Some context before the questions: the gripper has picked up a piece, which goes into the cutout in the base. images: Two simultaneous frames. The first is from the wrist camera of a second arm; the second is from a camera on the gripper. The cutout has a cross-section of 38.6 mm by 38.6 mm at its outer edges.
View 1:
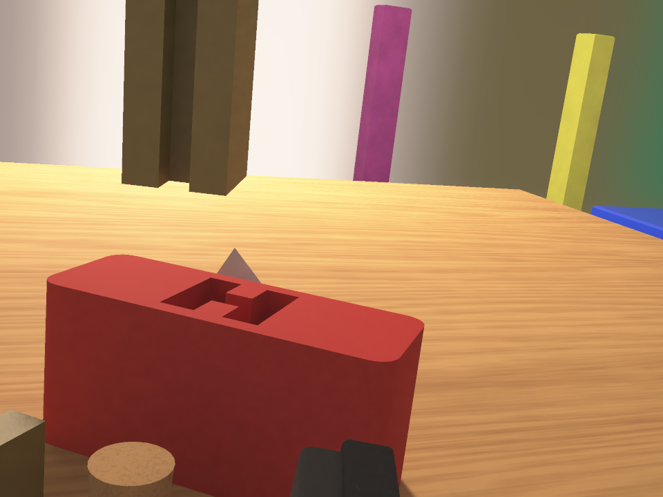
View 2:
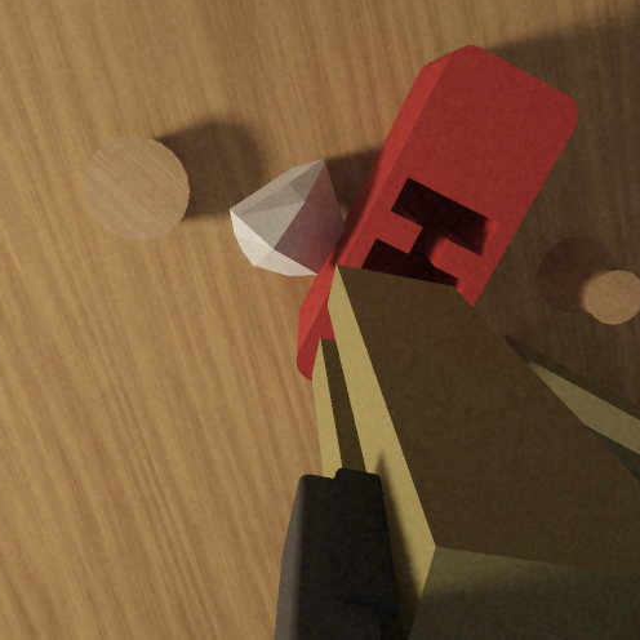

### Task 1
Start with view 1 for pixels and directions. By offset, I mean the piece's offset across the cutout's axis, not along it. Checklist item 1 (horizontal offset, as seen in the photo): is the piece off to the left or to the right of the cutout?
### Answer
Left

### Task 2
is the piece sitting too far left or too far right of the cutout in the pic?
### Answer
too far left

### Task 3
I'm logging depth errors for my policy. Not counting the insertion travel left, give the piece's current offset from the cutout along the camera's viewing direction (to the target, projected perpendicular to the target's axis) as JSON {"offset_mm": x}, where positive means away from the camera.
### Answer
{"offset_mm": 22}

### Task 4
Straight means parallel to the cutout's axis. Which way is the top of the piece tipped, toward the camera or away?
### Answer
toward

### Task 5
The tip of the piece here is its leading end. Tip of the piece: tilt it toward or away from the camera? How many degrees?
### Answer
Toward, 2°
